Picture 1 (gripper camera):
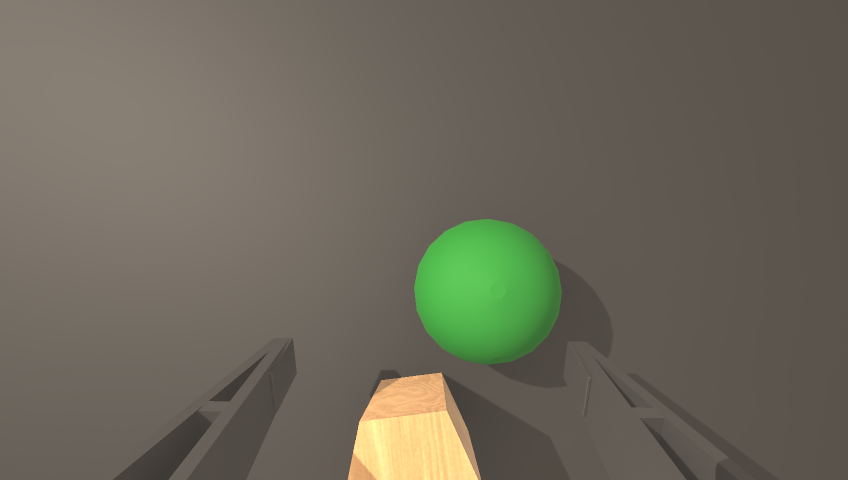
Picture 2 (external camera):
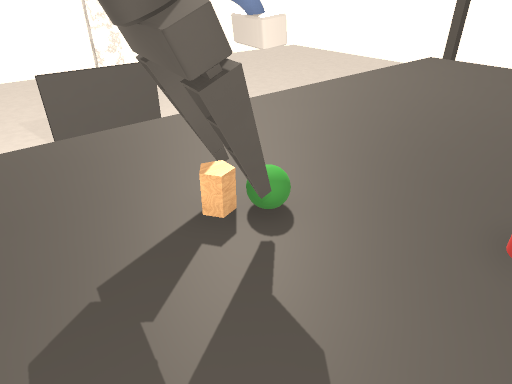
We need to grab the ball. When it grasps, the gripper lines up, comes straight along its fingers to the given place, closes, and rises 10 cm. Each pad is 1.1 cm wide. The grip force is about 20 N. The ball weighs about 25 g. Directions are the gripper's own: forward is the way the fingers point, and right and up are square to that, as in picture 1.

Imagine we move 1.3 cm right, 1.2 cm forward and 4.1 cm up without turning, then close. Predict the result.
The fingers miss it, and close on air.

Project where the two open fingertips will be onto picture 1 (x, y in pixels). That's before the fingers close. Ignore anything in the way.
(342, 199) and (617, 201)

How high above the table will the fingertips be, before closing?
3.7 cm

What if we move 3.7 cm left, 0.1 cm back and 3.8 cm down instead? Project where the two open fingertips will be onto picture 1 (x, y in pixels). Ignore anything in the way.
(186, 463) and (430, 468)
